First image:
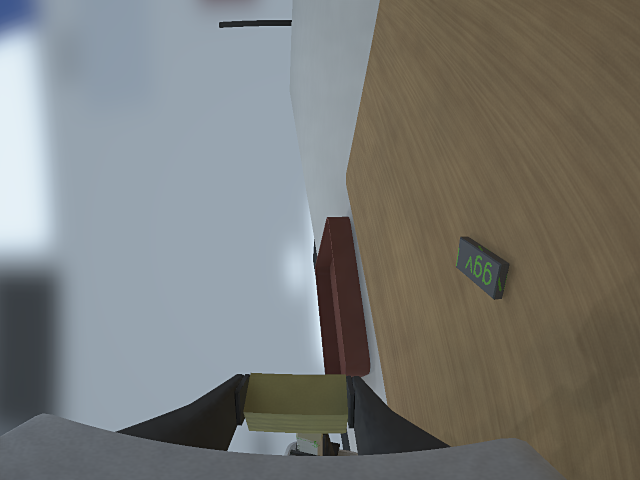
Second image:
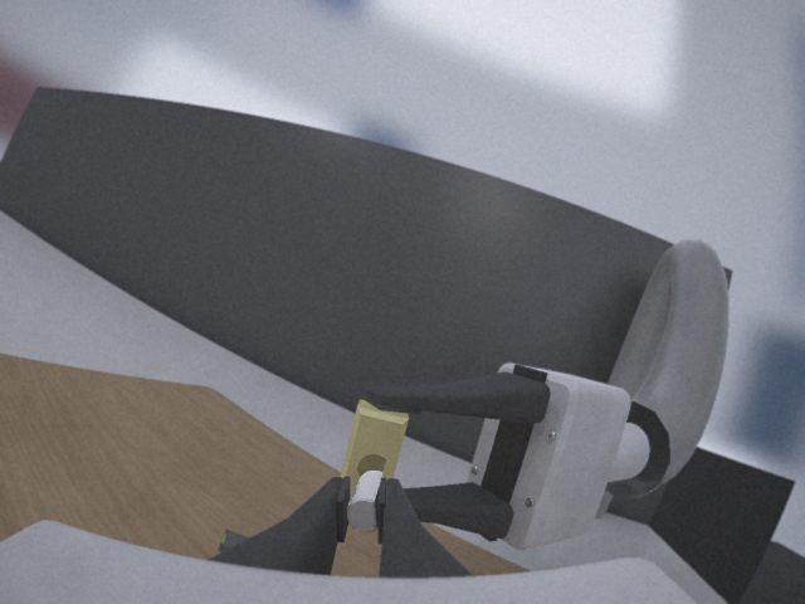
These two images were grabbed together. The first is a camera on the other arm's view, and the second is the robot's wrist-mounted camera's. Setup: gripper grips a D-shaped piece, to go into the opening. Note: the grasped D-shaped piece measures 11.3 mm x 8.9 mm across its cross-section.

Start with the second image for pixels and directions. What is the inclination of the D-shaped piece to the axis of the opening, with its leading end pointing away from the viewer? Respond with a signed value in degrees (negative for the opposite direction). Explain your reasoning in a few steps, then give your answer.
If it were straight, the D-shaped piece would be seen about 22° from end-on
It's seen about 22° from end-on
Its tail end leans 22 - 22 = 0°
Answer: 0
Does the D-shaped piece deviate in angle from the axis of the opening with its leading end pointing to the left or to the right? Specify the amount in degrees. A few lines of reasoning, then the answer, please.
Leading end at (374, 485)
20 mm back along its center line: (367, 507)
If it were straight, that would be at (371, 508)
The difference has a component of 4.4 px to the left
At about 3.35 px/mm, that's 4.4 / 3.35 = 1.3 mm
Its tail end leans asin(1.3 / 20) = 4° that way, so its leading end points to the right
Answer: right, 4 degrees
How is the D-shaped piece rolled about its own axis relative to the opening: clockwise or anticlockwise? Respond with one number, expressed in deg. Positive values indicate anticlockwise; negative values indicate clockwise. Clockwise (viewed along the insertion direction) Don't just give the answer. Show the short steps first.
Across its leading end, its midline runs from (363, 485) to (385, 484)
Matched to the opening, that would run from (364, 482) to (385, 487)
So it's rolled about 18° anticlockwise
Answer: 18
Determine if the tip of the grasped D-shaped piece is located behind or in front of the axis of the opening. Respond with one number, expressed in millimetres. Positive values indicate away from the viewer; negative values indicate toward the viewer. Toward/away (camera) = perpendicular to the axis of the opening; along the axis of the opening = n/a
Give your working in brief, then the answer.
The second image: leading end at (374, 485), opening at (373, 469)
The first image: leading end at (309, 434), opening at (304, 419)
Let g be the gap along the axis, d the offset away from the second image's camera, and s the offset to the right in the second image
s ≈ 1.1 mm
In the second image it looks 5.3 mm out along the axis: 0.34 g + 0.94 d - 0.01 s = 5.3
In the first image it looks 6.7 mm out along the axis: 0.52 g + 0.16 d + 0.84 s = 6.7
Solving: g = 10.5 mm, d = 1.8 mm
Answer: 1.8
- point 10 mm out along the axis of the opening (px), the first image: (305, 431)
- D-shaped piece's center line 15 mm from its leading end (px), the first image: (310, 447)
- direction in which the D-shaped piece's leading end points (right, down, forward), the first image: [0.00, -0.84, -0.54]
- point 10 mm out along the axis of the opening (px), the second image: (372, 479)
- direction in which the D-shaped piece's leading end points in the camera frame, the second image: [0.06, 0.06, 1.00]
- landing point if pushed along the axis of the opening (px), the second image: (376, 474)
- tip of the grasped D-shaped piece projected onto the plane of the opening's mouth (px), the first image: (308, 422)
